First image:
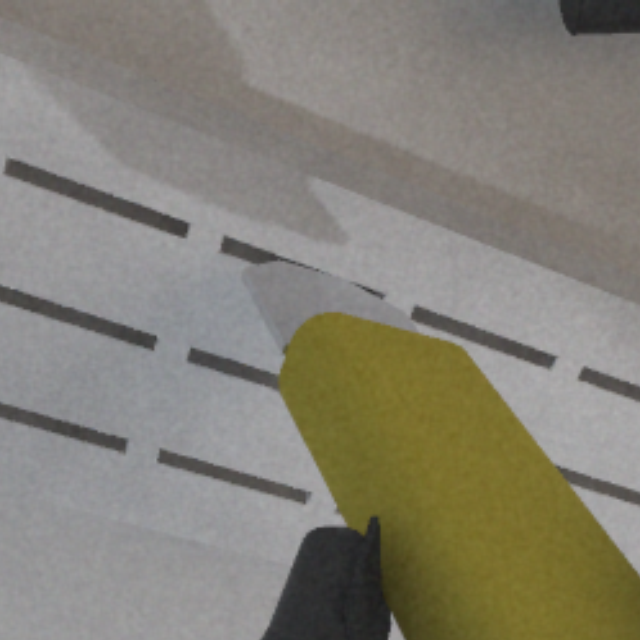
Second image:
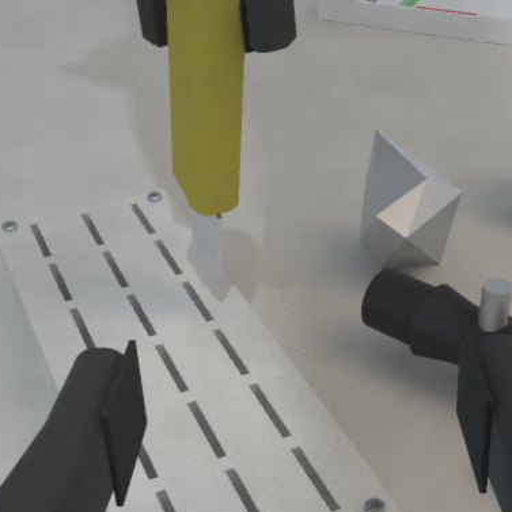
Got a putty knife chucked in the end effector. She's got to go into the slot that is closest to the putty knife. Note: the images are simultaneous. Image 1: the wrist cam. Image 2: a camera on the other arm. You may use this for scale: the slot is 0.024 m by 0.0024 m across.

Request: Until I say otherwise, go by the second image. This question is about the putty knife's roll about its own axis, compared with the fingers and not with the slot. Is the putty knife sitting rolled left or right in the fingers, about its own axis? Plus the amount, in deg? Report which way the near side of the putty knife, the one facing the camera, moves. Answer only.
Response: Left, 28°

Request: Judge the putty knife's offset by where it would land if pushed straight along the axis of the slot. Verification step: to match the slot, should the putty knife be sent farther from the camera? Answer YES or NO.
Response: NO

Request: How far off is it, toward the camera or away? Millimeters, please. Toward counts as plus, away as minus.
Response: -1 mm

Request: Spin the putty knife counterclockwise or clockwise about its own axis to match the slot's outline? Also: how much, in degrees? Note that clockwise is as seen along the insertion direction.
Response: 0°

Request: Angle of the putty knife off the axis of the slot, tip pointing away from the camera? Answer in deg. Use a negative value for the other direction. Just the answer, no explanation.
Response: 14

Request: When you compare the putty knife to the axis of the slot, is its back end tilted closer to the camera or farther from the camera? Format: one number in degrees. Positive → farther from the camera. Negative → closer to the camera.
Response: -14
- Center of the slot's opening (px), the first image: (303, 273)
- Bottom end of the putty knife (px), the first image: (310, 271)
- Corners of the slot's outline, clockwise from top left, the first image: (223, 236), (384, 294), (379, 308), (219, 251)
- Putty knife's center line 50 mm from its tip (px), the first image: (427, 453)
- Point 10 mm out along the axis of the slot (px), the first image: (304, 296)
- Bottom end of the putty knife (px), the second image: (205, 268)
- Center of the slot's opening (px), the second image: (197, 300)
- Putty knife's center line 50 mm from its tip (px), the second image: (205, 131)
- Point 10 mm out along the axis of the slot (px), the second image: (194, 272)
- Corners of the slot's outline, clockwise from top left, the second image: (180, 282), (188, 280), (214, 319), (206, 321)
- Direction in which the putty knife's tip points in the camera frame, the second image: [-0.12, 0.59, 0.80]
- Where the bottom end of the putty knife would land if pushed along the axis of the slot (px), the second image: (208, 296)
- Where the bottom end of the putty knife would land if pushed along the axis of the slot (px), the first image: (309, 249)
